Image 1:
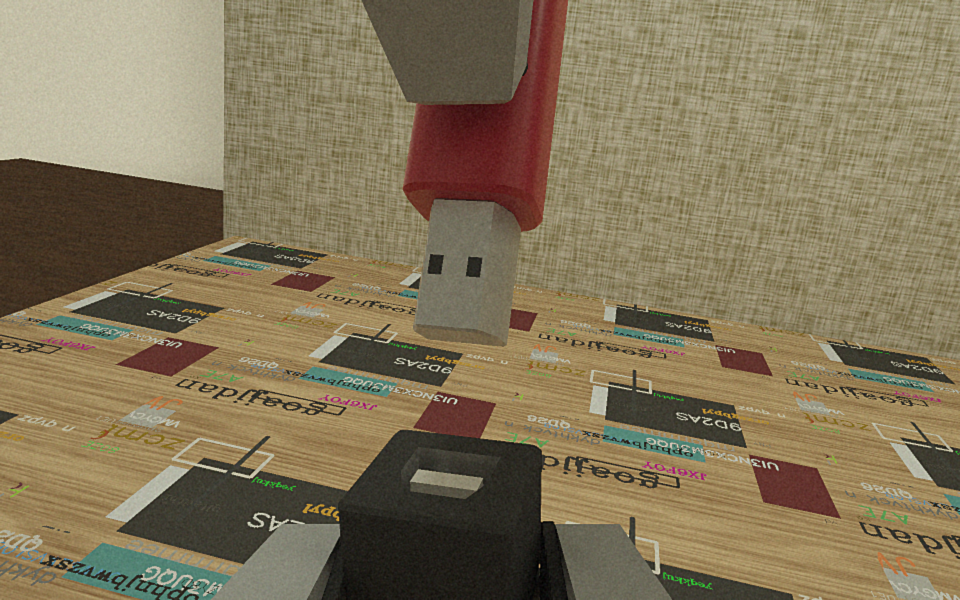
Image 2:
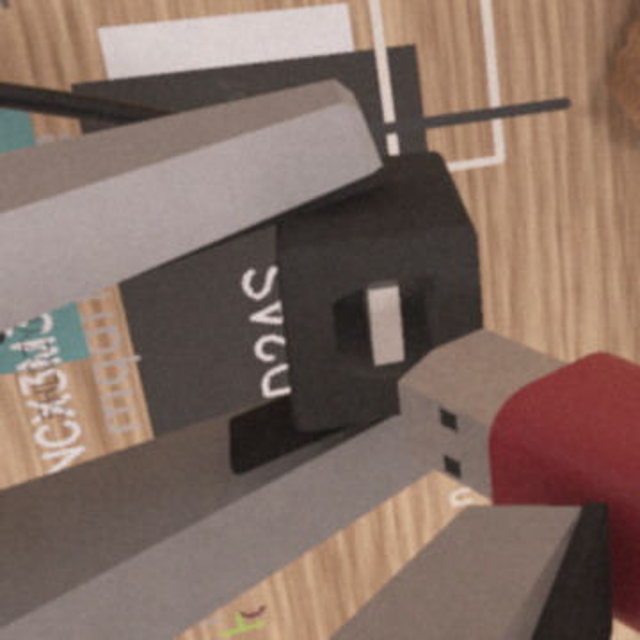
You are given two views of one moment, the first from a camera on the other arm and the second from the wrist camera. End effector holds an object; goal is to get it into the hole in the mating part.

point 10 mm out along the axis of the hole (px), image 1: (443,371)
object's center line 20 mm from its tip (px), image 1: (484,134)
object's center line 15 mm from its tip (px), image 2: (587,465)
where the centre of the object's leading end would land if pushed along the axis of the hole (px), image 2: (425,328)
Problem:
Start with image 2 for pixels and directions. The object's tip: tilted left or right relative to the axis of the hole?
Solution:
left
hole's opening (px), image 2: (387,330)
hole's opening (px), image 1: (446,472)
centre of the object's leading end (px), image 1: (456,336)
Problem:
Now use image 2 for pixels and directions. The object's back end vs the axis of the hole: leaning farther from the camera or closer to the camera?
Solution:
farther
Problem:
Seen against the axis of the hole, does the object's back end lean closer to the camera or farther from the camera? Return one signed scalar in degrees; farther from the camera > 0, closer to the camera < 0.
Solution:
5
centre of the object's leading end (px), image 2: (443,395)
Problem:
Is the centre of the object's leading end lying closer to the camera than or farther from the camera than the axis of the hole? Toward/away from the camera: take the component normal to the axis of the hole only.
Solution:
farther
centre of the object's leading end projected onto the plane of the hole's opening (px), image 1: (459,457)
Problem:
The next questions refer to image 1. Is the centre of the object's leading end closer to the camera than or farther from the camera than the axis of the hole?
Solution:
farther
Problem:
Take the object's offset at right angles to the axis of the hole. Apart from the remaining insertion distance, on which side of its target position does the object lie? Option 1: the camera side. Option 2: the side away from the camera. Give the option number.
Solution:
2
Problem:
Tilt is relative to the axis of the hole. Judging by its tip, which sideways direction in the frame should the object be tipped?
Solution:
Right
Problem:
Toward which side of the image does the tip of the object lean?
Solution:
Left
